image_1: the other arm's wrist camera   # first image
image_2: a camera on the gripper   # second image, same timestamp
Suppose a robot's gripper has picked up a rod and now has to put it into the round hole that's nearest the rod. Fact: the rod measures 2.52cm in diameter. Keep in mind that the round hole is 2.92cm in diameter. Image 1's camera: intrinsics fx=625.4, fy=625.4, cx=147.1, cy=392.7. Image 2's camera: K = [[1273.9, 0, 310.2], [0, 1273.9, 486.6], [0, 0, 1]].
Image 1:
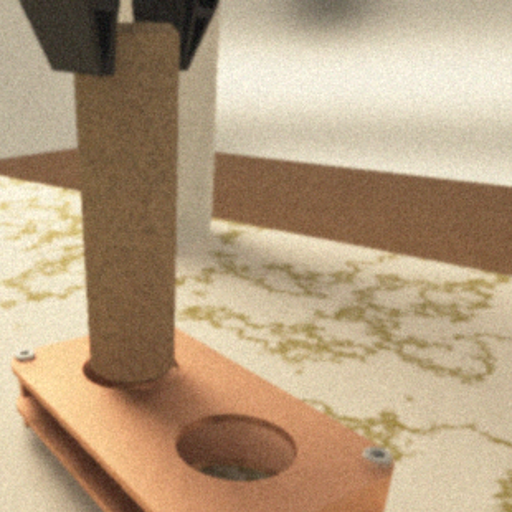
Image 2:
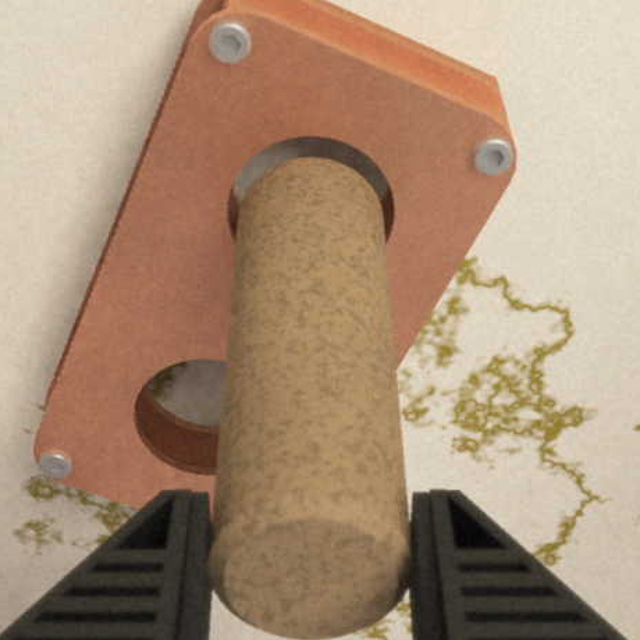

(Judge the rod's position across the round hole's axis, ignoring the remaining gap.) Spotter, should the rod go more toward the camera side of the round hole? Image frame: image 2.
Yes
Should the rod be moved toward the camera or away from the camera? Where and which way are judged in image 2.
toward the camera
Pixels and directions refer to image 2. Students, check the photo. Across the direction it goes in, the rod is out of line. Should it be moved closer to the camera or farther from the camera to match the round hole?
Closer
